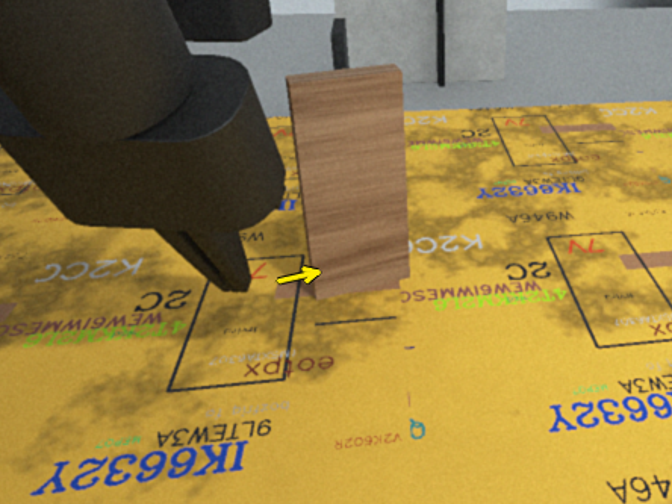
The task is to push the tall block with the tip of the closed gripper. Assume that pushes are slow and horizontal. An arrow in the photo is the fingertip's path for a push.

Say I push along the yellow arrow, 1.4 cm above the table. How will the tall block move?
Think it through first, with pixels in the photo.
The push goes from [279, 281] to [317, 272].
In the photo, it goes mostly right.
The center of mass is at [353, 186]. Projected to the push's height, it's at [360, 262].
The push's line passes through the center of mass.
Pushing right, through the center of mass, slides it with almost no turn.
Answer: It slides along with almost no turn.
